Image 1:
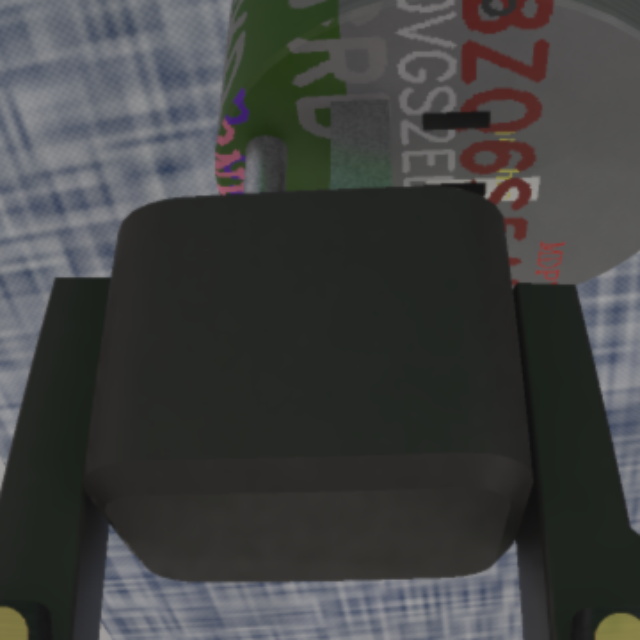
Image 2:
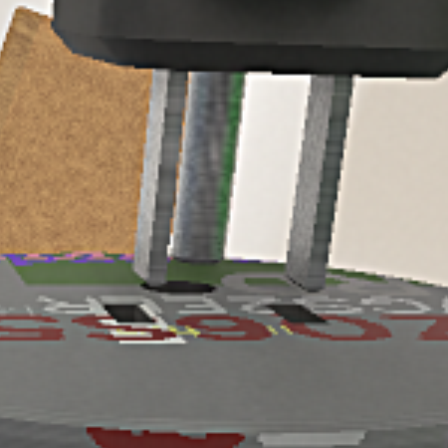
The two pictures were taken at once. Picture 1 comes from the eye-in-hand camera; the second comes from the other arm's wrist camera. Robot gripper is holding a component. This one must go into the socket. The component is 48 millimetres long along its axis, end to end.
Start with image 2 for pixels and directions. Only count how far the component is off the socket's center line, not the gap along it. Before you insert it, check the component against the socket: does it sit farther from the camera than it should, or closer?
Farther
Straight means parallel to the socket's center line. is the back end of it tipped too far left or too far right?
right
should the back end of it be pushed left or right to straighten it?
left
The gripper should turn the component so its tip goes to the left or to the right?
So the tip goes to the right.
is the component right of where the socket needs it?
yes
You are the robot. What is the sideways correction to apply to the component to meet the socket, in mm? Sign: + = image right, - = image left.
-1.1 mm
